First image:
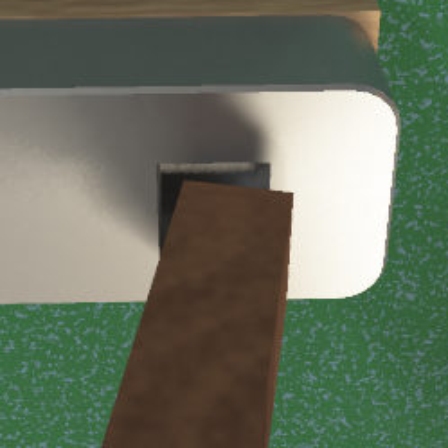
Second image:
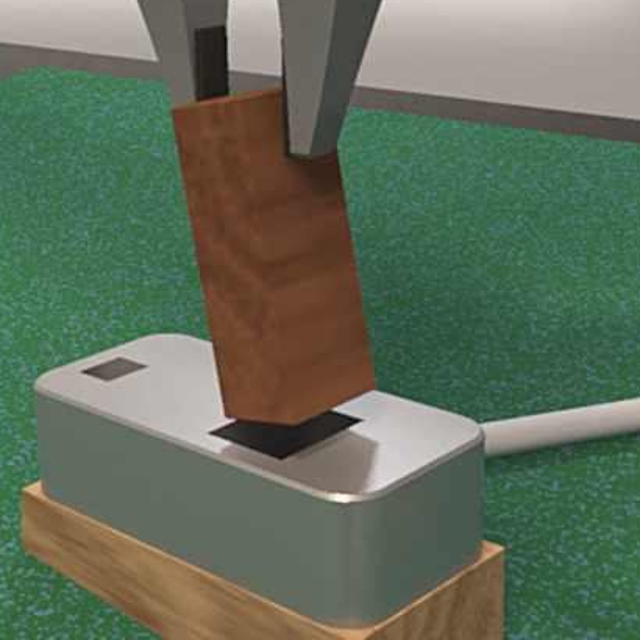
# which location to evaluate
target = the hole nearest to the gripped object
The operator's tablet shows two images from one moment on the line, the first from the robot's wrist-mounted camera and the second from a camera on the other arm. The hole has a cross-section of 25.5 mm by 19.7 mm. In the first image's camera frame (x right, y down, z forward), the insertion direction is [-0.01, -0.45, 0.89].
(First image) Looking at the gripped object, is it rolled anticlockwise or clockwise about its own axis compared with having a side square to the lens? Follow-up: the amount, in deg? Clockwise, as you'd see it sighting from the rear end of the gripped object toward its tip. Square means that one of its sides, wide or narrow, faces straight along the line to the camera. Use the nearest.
Anticlockwise, 7.8 degrees
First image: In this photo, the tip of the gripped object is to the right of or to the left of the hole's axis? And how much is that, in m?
Right, 0.004 m
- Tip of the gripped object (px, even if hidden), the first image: (236, 242)
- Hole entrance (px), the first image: (213, 222)
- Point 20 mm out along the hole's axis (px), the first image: (218, 302)
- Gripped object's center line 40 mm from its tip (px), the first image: (197, 430)
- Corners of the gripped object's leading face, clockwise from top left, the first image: (186, 180), (291, 192), (284, 300), (186, 287)
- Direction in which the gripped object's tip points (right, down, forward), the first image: [0.18, -0.44, 0.88]
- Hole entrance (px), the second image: (285, 426)
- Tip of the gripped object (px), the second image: (300, 404)
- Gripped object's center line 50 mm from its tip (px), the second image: (258, 154)
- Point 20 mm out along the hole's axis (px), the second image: (283, 331)
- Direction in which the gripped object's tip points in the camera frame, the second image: [0.18, 0.98, 0.12]
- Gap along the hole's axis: 0.006 m
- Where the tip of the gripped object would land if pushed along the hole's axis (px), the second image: (301, 431)
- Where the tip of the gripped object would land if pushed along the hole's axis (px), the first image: (234, 221)
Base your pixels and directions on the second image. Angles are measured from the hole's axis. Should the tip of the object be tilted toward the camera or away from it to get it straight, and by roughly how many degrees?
Away from the camera, 7.3°
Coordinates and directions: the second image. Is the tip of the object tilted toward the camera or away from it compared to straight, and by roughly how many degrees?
Toward the camera, 7.3°
